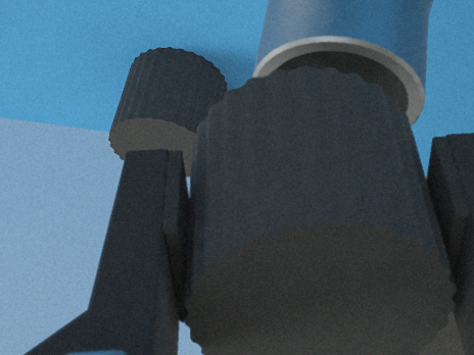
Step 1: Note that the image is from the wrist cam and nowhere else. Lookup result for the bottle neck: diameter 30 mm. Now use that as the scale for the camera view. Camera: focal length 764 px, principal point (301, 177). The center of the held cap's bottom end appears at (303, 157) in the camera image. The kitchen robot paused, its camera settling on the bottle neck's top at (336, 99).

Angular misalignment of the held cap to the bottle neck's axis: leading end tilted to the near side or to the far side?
Far side
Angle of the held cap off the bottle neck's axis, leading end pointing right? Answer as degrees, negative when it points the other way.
-10
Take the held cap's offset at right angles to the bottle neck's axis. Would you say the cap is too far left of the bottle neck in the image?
Yes
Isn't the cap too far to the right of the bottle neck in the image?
No
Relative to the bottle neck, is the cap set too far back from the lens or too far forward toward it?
Too far forward toward the lens, 0.9 mm.
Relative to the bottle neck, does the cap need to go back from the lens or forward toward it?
Back from the lens, 0.9 mm.
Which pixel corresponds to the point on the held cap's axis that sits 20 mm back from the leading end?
(314, 251)
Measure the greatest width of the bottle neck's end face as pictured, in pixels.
167 px
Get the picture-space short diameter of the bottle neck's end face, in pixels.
105 px
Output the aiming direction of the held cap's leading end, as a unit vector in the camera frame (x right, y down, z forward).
[-0.07, -0.69, 0.72]
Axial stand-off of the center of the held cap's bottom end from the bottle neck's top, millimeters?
13.5 mm
